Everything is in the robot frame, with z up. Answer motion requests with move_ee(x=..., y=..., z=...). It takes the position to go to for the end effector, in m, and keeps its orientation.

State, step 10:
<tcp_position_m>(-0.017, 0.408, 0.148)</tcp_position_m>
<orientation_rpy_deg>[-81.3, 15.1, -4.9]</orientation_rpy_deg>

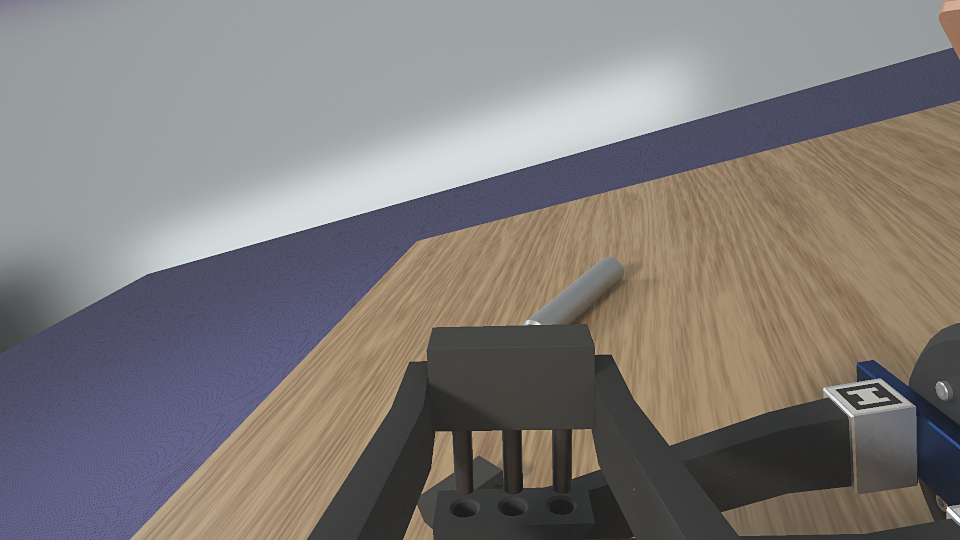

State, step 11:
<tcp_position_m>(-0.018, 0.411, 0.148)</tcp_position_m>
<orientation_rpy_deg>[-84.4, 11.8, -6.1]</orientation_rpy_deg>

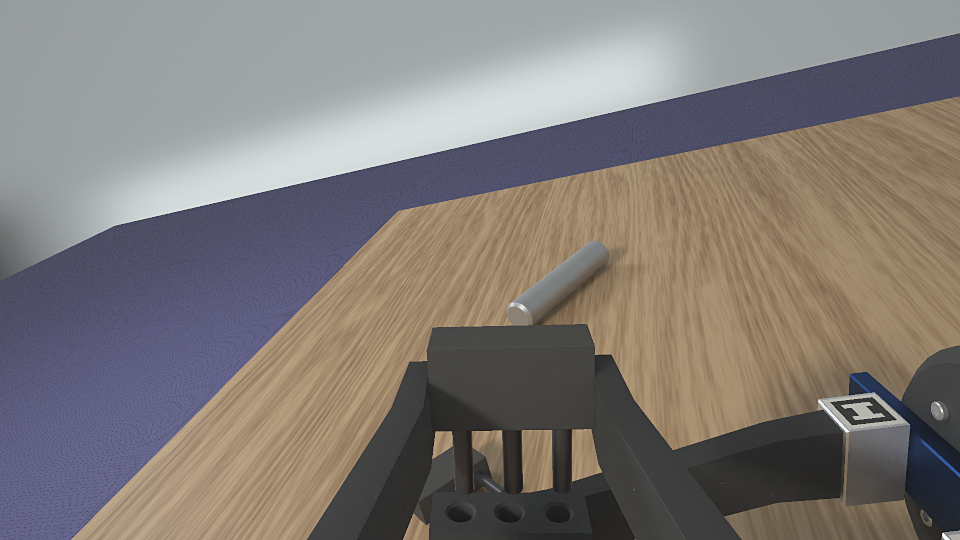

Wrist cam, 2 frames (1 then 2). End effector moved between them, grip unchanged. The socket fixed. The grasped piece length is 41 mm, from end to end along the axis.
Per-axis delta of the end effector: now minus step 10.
(-0.001, 0.003, 0.000)
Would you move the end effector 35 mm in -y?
move_ee(x=-0.018, y=0.376, z=0.148)
